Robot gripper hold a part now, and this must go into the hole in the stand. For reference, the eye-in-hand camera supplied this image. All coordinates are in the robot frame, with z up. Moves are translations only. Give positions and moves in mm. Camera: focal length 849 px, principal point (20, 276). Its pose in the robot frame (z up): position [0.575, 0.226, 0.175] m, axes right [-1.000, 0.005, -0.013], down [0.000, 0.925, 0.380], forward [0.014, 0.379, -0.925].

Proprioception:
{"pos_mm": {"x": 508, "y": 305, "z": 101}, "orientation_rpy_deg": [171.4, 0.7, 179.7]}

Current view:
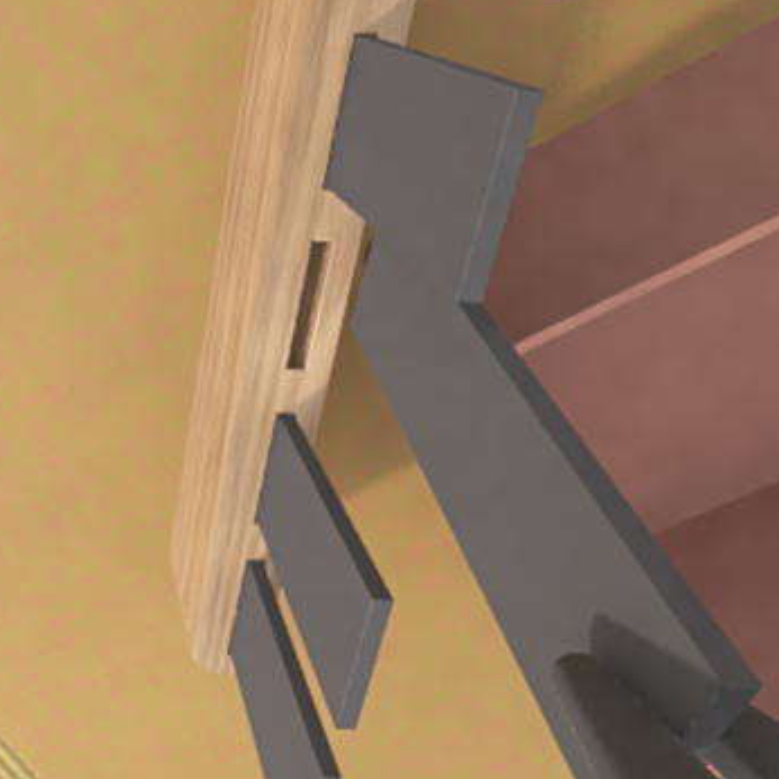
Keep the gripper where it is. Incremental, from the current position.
{"x": 0, "y": 0, "z": 0}
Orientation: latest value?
[171.4, 0.7, 179.7]
